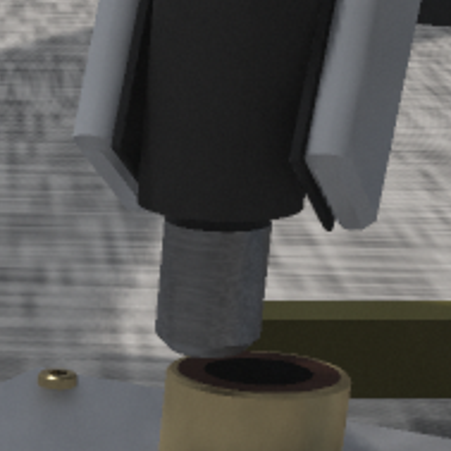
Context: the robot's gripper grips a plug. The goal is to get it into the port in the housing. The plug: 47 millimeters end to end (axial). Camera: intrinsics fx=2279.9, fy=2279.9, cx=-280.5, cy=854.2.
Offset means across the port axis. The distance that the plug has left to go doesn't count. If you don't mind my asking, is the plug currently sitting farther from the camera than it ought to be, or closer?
closer

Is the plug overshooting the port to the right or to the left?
left

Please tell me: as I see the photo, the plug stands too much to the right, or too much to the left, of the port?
Too much to the left

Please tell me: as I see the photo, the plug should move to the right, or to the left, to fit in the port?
To the right
